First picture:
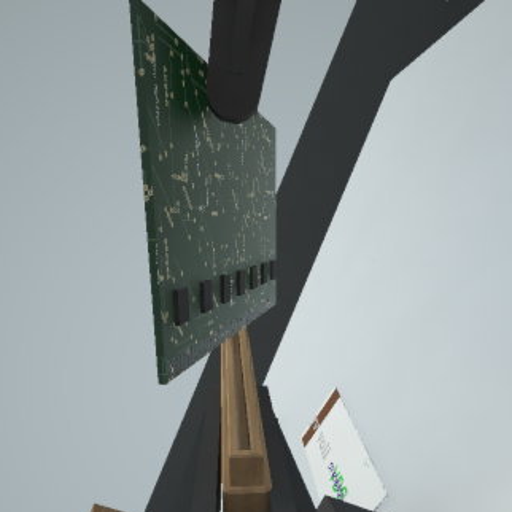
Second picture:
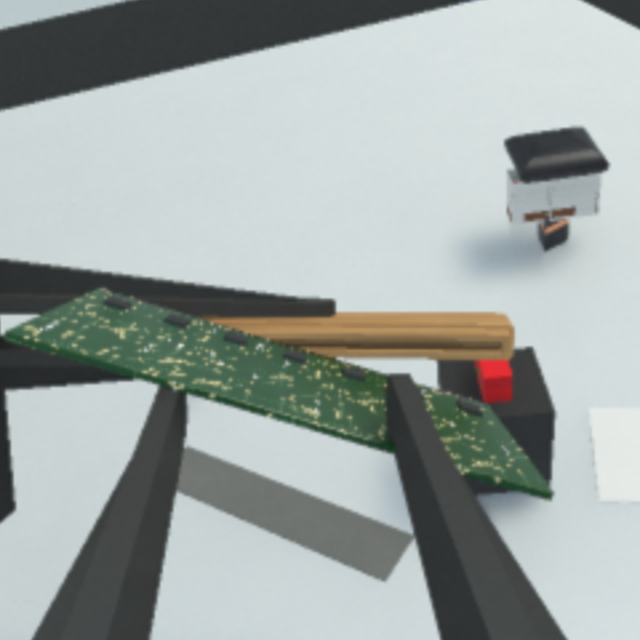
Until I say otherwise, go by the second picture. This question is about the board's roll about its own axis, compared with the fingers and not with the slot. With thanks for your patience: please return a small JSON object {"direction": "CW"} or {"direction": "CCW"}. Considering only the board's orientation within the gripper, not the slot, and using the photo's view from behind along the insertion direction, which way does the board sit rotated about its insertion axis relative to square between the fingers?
{"direction": "CW"}
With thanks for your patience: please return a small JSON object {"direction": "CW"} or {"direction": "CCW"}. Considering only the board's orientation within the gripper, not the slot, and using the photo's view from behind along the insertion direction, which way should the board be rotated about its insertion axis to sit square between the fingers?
{"direction": "CCW"}
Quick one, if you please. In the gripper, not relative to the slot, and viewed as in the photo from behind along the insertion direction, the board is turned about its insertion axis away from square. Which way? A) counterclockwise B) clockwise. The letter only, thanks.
B
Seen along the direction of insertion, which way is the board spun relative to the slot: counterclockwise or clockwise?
It's spun clockwise.
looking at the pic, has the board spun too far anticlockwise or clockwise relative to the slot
clockwise
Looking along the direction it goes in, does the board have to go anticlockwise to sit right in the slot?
Yes
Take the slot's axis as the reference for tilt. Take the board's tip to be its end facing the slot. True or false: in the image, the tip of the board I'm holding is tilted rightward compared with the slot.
False
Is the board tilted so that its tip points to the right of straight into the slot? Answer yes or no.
no
